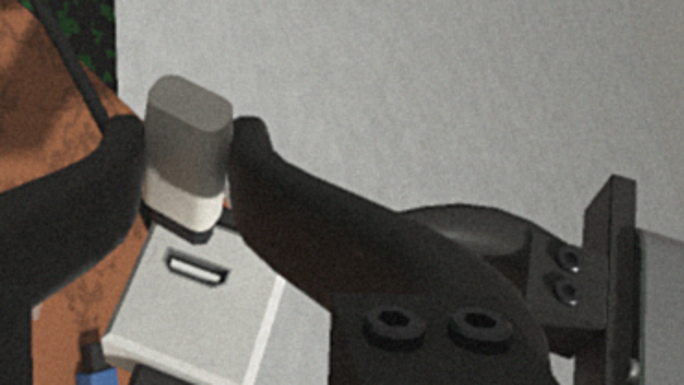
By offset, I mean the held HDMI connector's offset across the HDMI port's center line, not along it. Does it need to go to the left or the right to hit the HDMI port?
right

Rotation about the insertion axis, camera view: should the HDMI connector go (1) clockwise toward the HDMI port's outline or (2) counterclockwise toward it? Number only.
2

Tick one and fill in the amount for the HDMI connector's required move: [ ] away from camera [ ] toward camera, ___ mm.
Toward camera, 3 mm

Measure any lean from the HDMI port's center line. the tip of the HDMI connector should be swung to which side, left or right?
right

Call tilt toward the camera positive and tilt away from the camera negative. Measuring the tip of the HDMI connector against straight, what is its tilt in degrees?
+6°

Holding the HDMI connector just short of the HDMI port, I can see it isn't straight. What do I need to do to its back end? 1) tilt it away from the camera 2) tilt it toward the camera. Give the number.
2
